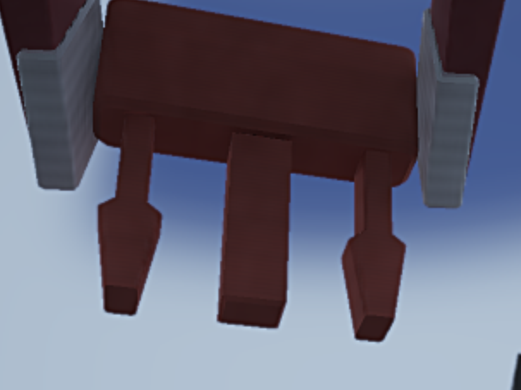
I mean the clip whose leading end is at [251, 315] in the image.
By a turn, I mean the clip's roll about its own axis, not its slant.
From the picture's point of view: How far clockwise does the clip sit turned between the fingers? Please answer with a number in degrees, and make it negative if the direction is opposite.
10
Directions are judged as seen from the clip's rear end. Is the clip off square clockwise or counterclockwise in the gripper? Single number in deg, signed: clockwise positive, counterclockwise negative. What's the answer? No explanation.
-10
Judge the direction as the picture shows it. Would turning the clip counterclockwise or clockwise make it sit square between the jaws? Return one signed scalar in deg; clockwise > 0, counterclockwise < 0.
-10
